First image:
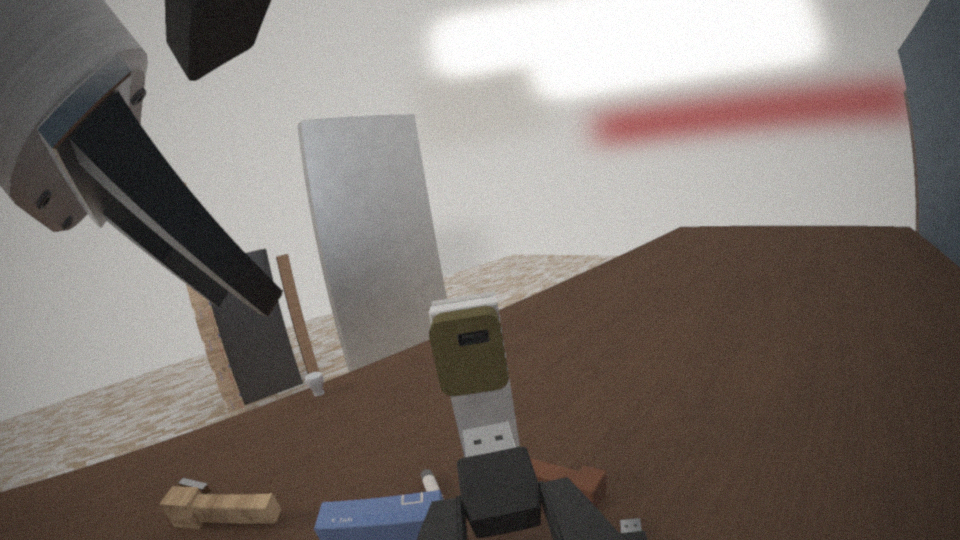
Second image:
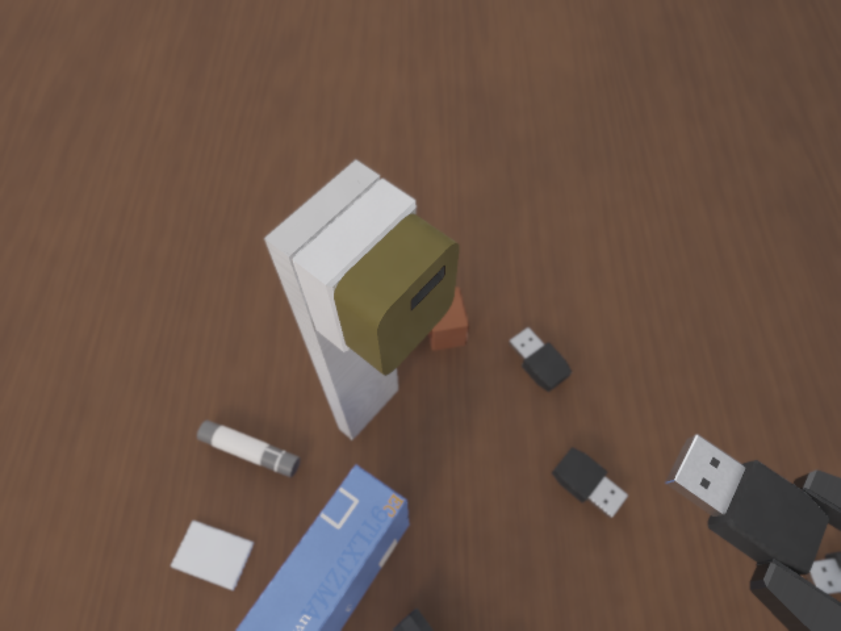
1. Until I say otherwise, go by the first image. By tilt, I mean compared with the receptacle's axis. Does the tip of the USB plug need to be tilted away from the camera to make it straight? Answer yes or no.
yes
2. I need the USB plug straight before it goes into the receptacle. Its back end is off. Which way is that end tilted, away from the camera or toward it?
Away from the camera.
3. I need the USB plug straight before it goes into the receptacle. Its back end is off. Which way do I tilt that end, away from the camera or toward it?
Toward the camera.
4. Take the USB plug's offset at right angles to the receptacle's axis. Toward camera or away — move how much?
0.8 mm toward the camera.
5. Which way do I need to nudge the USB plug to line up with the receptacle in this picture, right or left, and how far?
Left, 2.9 mm
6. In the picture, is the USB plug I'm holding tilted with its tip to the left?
Yes
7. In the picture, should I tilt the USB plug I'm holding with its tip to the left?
No
